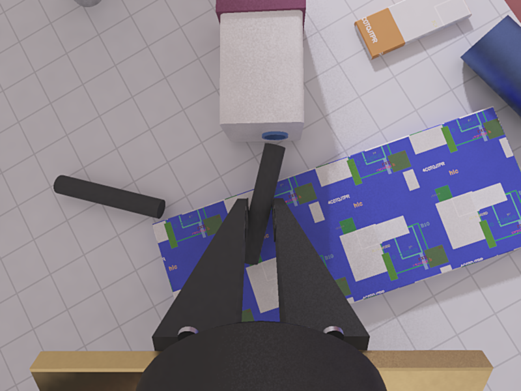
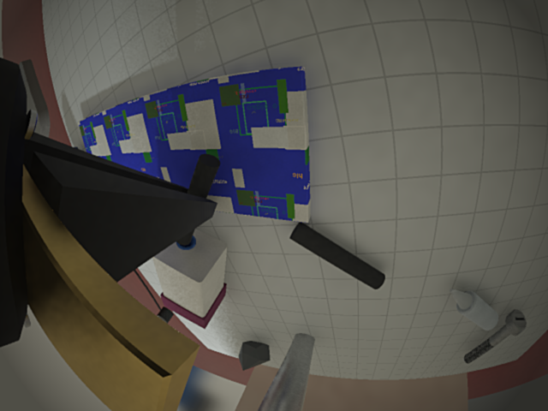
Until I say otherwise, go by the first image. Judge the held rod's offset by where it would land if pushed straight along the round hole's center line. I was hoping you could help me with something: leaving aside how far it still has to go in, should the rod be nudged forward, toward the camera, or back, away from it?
back
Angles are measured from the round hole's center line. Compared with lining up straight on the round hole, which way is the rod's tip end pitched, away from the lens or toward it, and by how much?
Toward the lens, 5.3°
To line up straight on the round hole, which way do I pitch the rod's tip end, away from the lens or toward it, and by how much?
Away from the lens, 5.3°
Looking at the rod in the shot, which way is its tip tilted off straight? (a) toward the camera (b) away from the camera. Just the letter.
a
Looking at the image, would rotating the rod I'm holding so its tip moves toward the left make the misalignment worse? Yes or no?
No
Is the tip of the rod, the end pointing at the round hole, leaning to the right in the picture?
Yes
